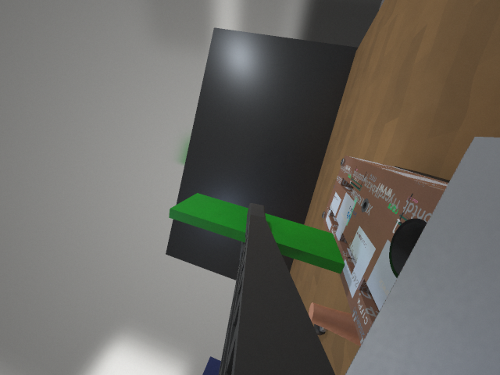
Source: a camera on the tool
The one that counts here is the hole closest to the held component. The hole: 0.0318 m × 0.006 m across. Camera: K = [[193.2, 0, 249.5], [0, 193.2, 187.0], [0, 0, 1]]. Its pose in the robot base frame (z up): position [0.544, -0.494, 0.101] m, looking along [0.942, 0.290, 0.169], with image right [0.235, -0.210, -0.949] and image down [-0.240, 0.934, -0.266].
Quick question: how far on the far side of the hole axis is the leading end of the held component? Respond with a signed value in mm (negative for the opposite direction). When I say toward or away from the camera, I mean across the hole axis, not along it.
-2

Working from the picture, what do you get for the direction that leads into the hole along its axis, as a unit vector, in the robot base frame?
[0.00, 0.00, -1.00]

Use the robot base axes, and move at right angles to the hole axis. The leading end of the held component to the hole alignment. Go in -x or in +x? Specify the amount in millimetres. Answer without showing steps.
+x, 2 mm

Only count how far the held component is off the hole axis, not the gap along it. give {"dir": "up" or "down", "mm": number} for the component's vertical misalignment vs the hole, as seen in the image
{"dir": "down", "mm": 2}

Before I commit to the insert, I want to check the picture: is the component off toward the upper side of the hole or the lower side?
It's off toward the lower side in the picture.

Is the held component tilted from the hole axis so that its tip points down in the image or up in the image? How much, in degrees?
0°

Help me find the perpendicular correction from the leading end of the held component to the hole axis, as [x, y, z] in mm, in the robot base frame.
[2.4, -1.2, 0.0]

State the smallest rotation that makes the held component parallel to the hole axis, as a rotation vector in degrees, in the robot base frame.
[0, 1, 0]

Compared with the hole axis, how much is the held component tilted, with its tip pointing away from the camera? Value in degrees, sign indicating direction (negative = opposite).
+1

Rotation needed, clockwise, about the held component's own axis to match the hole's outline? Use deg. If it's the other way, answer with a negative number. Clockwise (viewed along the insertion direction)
0

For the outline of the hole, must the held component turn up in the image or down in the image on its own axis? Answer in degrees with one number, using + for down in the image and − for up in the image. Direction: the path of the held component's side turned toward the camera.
0
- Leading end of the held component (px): (336,251)
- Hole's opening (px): (346,250)
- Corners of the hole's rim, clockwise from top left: (341,232), (355,262), (351,273), (338,240)
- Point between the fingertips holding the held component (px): (253,221)
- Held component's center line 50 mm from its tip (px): (250,224)
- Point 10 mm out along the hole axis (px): (327,244)
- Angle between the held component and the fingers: 102°
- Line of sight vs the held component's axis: 72°
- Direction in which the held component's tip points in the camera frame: [0.95, 0.27, -0.15]
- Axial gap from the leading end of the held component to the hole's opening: 5 mm
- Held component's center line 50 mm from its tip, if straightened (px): (251,224)
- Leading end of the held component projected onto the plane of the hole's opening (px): (346,254)
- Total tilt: 1°
